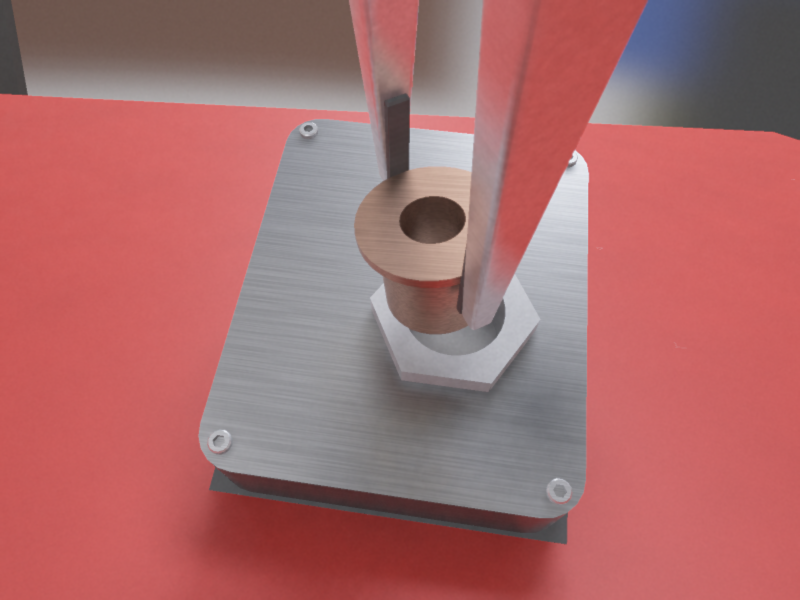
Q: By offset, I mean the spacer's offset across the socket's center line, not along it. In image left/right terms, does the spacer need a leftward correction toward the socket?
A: No
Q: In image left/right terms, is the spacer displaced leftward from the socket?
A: Yes
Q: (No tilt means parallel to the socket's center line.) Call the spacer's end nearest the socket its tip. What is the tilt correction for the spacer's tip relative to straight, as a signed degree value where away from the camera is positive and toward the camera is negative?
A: +8°
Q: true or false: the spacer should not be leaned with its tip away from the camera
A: false
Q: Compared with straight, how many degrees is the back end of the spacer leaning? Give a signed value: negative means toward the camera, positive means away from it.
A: +8°
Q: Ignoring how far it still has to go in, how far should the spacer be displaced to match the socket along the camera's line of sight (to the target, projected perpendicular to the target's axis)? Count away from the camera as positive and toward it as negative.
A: +2.7 mm
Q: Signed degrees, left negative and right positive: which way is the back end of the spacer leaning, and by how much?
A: -6°
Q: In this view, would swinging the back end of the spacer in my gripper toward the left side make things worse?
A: Yes
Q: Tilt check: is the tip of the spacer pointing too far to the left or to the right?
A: right
